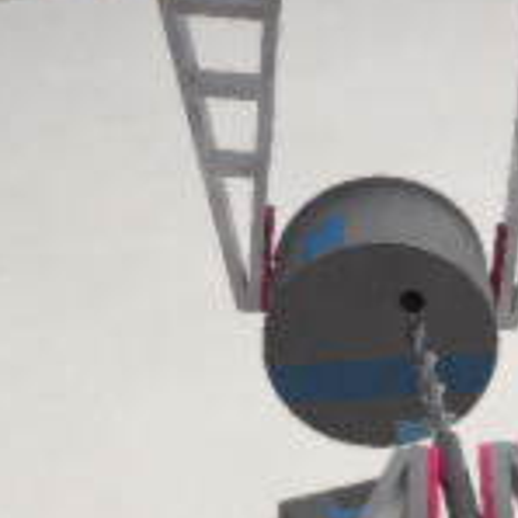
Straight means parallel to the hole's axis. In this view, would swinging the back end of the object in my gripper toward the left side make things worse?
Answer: No

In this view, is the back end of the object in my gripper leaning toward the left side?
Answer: No

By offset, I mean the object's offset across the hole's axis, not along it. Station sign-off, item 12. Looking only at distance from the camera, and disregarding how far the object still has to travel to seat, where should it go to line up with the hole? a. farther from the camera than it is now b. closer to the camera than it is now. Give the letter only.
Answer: b

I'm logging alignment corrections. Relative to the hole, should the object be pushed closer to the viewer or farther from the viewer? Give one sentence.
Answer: It should be pushed closer to the viewer.

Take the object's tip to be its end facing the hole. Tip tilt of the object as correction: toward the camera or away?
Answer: As correction, the tip should be tilted 5° toward the camera.

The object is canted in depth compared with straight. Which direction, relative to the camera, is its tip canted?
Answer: Away from the camera

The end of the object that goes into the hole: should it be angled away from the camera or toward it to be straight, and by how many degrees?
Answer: Toward the camera, 5°
